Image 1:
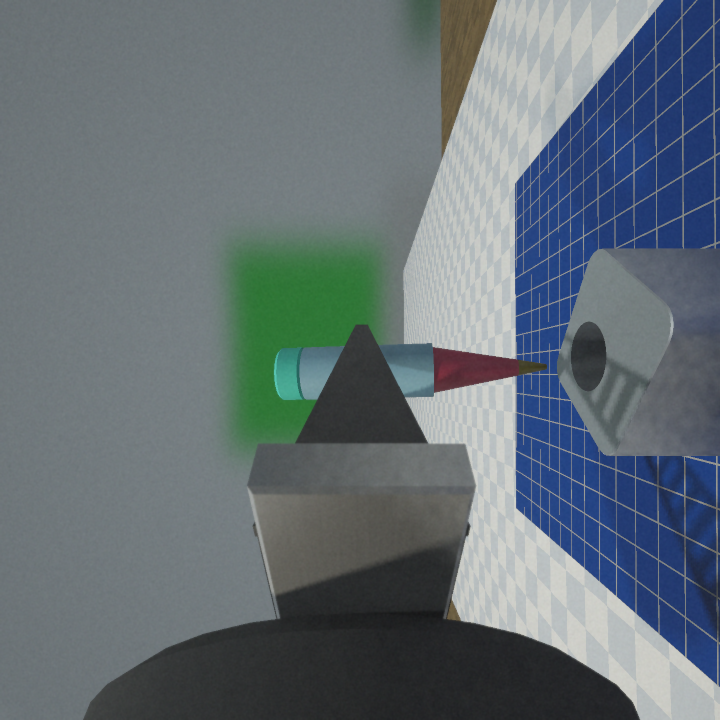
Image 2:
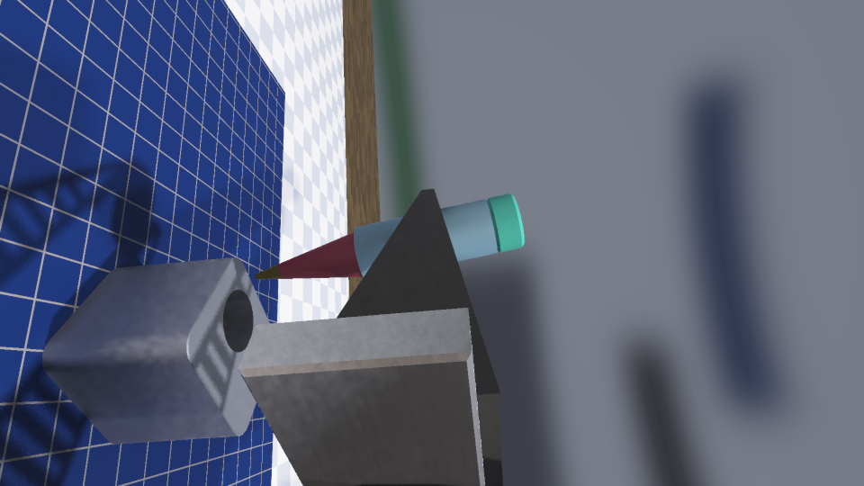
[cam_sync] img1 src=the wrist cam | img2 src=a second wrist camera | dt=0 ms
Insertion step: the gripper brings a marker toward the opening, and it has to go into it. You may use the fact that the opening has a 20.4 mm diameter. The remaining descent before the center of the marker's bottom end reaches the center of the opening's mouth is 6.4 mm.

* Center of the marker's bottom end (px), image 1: (546, 366)
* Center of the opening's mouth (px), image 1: (587, 356)
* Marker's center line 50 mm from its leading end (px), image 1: (390, 371)
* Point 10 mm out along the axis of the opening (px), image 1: (552, 356)
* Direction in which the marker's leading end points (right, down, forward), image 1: [0.99, -0.03, -0.12]
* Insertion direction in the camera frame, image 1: [1.00, 0.00, 0.00]
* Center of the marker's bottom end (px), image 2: (256, 276)
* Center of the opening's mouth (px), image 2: (239, 320)
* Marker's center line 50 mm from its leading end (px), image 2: (403, 244)
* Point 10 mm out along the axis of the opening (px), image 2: (268, 318)
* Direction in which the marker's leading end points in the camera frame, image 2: [-0.98, 0.21, 0.05]
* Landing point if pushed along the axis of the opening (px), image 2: (237, 278)
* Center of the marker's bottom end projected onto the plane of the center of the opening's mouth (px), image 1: (565, 366)
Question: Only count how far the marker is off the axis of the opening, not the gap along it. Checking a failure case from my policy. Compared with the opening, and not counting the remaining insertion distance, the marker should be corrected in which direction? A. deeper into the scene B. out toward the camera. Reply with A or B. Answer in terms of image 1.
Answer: B
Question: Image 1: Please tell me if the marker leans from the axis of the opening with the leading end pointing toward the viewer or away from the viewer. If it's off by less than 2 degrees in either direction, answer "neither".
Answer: Toward
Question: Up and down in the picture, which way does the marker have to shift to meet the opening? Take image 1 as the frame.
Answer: Up
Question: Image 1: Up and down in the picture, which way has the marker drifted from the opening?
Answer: Down
